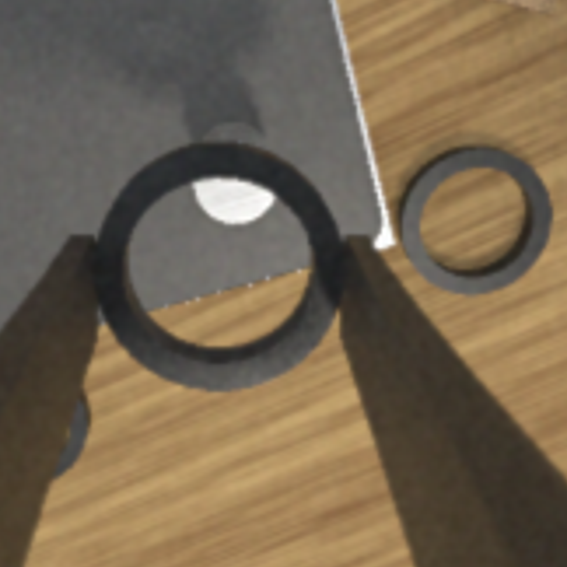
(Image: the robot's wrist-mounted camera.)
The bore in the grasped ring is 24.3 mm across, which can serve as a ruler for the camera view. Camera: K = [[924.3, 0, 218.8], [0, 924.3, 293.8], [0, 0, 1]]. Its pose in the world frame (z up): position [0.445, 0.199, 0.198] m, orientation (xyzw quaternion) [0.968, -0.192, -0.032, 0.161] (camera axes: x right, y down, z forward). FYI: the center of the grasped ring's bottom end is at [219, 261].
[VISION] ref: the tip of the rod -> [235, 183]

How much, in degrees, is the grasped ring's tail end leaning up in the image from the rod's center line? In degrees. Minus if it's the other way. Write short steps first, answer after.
Leading end at [219, 261]
10 mm back along its center line: [219, 281]
If it were straight, that would be at [219, 284]
The difference has a component of 3.0 px up in the image
At about 7.72 px/mm, that's 3.0 / 7.72 = 0.4 mm
Its tail end leans asin(0.4 / 10) = 2° that way, so its leading end points down in the image
So: +2
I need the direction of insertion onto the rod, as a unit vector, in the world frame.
[0.00, 0.00, -1.00]
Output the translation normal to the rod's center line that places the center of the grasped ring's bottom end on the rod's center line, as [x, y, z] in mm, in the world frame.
[3.2, 0.1, 0.0]
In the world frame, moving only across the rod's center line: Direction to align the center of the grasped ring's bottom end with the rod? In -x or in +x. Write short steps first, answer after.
Move right ≈ 2.9 mm, along [0.92, -0.38, 0.00]
Move down in the image ≈ -1.3 mm, along [-0.38, -0.92, 0.00]
x: 2.9 × 0.92 + -1.3 × -0.38 = 3.2 mm
So: +x
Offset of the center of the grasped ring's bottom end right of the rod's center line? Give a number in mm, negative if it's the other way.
-2.9
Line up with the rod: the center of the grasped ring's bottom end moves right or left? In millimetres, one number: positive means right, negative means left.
+2.9
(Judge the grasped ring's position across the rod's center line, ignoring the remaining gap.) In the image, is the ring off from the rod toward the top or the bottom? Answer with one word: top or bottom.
bottom
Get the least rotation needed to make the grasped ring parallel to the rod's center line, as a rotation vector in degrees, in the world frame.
[2, -1, 0]
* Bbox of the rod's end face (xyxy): [194, 142, 276, 222]
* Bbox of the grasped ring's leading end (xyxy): [100, 141, 339, 372]
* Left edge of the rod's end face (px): [194, 183]
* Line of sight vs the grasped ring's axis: 15 degrees
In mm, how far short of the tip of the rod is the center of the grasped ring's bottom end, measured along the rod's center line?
Unclear when looking along the axis: probably 38 to 55 mm. A side view would help.
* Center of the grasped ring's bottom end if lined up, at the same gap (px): [241, 251]
